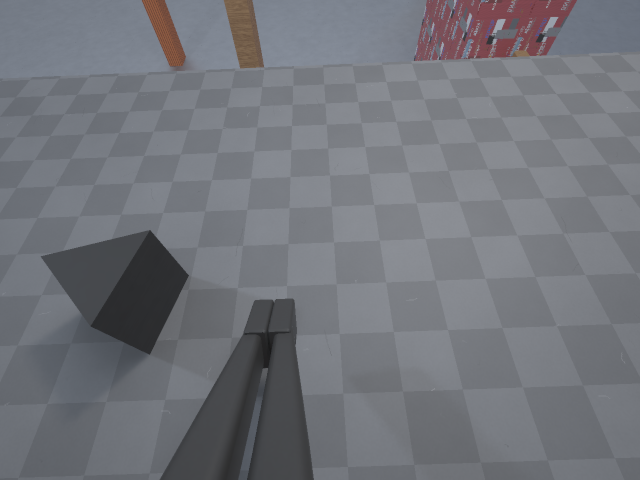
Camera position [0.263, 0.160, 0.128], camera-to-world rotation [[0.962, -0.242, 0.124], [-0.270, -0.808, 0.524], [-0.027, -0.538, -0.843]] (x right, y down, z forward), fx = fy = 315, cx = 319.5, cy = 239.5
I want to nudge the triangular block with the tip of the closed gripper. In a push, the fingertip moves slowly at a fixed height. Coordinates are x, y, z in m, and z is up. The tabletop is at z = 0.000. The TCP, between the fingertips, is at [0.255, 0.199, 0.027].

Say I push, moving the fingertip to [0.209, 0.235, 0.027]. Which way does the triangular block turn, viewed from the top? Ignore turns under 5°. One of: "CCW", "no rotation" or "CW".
CCW
